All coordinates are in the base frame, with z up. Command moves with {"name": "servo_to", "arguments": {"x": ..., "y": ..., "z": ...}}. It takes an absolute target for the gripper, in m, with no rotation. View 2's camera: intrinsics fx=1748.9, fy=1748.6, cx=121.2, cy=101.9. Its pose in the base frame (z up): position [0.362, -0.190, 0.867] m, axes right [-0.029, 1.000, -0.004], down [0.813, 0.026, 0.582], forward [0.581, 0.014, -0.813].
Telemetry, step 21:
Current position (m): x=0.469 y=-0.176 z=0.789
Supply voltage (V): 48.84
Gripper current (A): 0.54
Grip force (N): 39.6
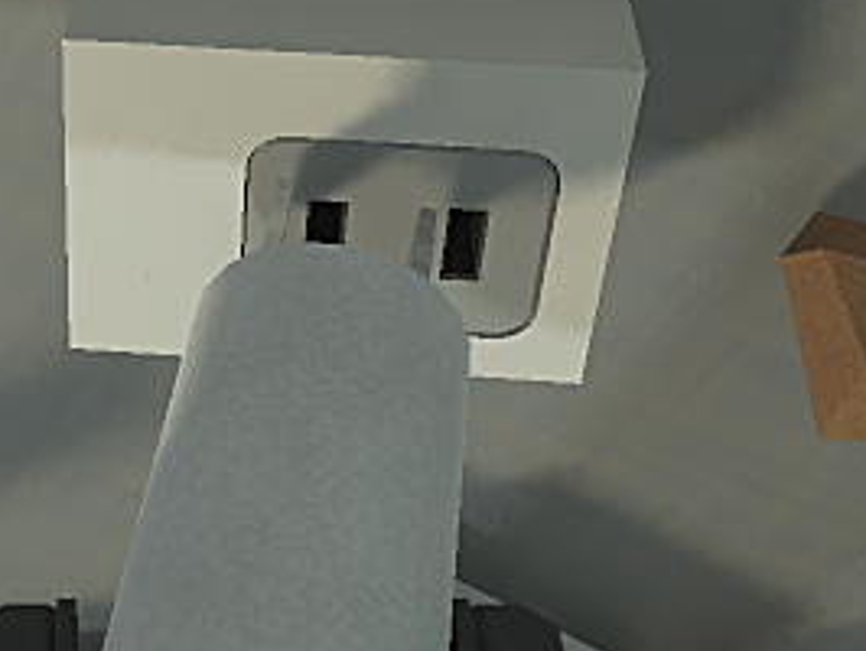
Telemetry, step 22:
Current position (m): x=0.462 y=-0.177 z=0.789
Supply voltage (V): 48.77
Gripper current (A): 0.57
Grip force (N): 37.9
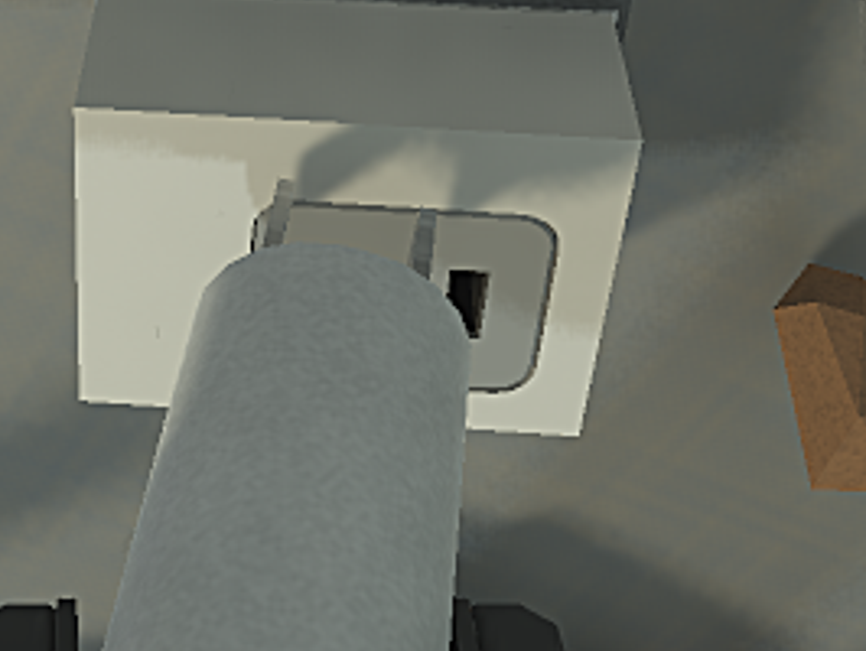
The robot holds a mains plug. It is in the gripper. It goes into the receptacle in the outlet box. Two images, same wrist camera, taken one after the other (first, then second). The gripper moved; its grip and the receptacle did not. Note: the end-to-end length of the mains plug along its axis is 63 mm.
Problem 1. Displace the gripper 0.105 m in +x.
{"name": "servo_to", "arguments": {"x": 0.567, "y": -0.177, "z": 0.789}}
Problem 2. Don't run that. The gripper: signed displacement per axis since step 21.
x=-0.007 y=-0.001 z=0.000
